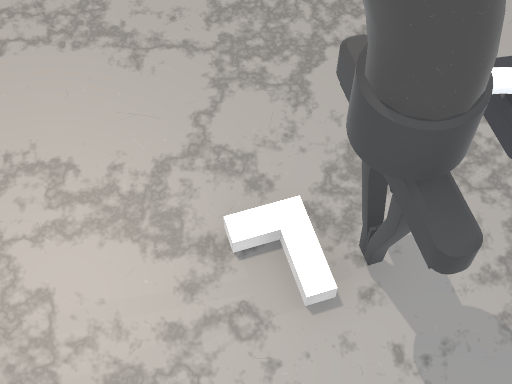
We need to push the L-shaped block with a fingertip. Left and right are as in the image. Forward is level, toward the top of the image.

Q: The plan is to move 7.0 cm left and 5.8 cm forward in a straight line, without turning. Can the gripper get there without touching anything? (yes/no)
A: no
